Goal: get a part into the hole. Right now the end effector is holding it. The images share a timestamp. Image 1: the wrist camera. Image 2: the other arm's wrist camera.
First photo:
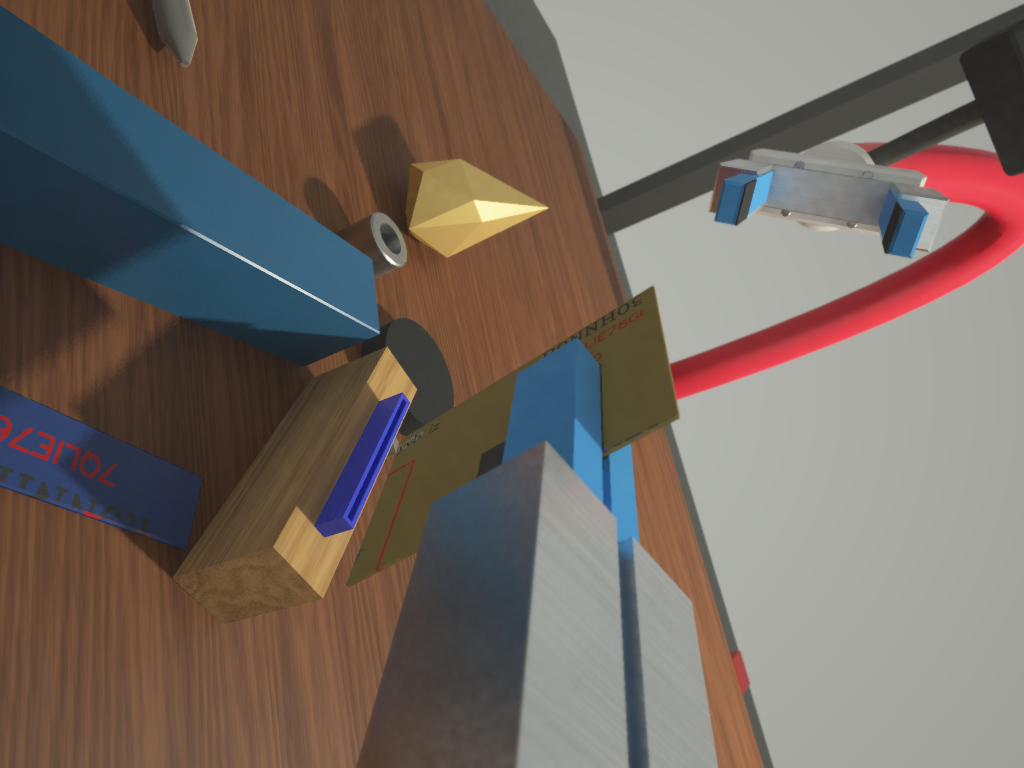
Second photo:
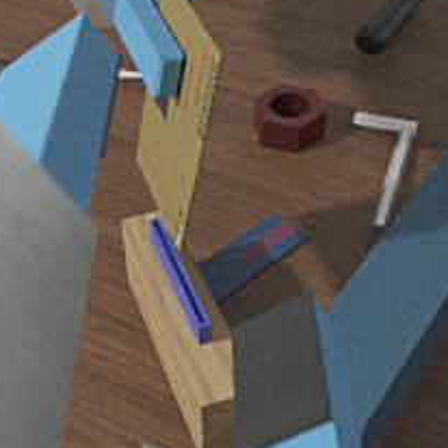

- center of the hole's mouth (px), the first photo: (380, 452)
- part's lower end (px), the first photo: (378, 504)
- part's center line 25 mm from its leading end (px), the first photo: (448, 463)
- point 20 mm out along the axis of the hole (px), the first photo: (435, 433)
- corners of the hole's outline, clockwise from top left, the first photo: (403, 398), (406, 402), (352, 519), (348, 515)
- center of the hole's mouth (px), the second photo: (178, 269)
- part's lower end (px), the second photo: (157, 203)
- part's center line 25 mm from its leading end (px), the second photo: (166, 154)
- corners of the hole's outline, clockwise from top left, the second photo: (153, 222), (158, 221), (205, 321), (200, 322)
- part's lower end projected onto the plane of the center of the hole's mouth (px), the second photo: (159, 222)
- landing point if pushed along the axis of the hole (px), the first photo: (348, 513)
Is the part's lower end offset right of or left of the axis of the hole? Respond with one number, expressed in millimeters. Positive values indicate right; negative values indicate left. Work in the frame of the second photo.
-6
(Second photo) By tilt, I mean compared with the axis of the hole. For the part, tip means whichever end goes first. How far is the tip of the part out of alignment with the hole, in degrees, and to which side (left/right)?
11 degrees, left
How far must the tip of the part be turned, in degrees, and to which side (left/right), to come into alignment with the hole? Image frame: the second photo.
11 degrees, right
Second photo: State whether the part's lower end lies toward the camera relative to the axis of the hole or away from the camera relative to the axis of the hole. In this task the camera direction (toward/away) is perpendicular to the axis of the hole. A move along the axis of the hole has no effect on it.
away
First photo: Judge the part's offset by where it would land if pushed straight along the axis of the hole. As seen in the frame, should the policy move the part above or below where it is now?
Above
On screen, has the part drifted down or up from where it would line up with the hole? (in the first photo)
Down
